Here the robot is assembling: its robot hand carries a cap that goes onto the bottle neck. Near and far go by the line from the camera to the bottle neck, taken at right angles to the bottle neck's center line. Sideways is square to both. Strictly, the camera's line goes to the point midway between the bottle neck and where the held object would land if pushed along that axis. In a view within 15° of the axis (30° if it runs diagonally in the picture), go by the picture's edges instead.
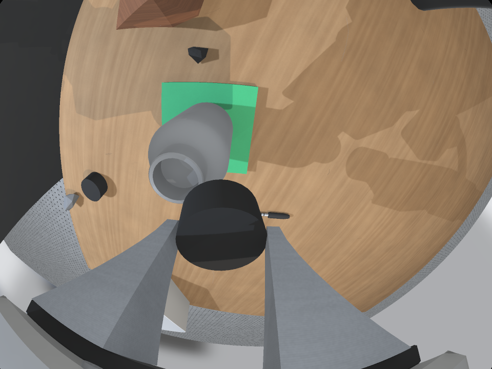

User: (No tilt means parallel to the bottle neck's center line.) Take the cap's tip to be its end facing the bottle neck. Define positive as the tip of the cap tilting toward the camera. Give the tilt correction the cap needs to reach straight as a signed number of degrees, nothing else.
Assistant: 4
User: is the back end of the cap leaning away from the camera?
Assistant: no
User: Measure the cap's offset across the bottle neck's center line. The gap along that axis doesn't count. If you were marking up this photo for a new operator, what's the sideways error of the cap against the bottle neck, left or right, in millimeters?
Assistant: Right, 25 mm
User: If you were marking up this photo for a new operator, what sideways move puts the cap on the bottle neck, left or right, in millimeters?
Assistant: Left, 25 mm
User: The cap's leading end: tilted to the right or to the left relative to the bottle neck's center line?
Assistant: left
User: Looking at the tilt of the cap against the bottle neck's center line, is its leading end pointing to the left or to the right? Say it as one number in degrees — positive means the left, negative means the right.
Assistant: 5
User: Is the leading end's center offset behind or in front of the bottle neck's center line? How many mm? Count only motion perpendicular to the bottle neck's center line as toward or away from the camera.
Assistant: 1 mm behind
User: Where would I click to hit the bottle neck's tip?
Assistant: (174, 180)
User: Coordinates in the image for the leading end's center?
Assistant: (220, 213)
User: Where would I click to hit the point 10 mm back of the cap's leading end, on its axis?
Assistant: (221, 228)
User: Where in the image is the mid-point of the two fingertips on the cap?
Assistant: (221, 229)
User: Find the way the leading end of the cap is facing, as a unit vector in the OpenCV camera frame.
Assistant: [-0.13, -0.50, 0.86]
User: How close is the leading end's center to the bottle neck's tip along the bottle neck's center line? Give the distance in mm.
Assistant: 12 mm
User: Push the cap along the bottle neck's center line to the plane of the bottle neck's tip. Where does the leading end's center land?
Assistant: (222, 197)
